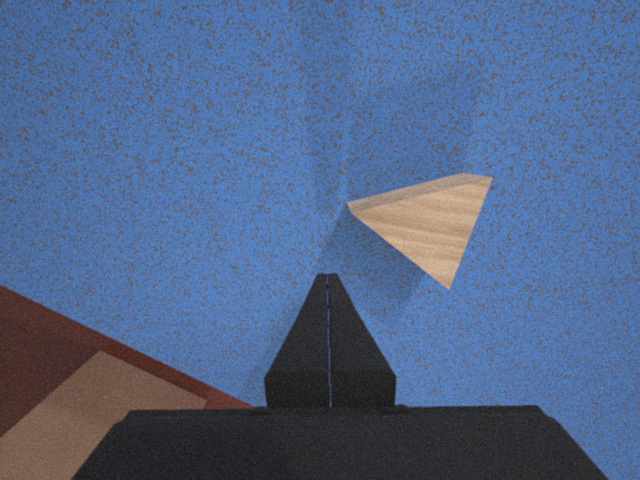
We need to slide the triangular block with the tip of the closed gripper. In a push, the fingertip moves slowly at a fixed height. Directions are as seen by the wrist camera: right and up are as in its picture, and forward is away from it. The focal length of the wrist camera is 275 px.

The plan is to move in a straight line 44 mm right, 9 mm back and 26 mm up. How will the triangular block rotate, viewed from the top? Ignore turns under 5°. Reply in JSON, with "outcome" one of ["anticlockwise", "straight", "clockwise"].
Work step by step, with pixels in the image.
The push goes from [327, 278] to [407, 234].
In the image, it goes mostly right.
The center of mass is at [420, 222]. Projected to the push's height, it's at [424, 224].
The push's line passes through the center of mass.
Pushing right, through the center of mass, slides it with almost no turn.
Answer: {"outcome": "straight"}

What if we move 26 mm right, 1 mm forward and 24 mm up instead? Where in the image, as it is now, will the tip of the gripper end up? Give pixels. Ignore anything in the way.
[371, 238]

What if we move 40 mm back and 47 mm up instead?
[329, 185]

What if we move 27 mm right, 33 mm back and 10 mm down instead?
[387, 309]

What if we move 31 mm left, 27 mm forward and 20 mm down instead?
[281, 302]
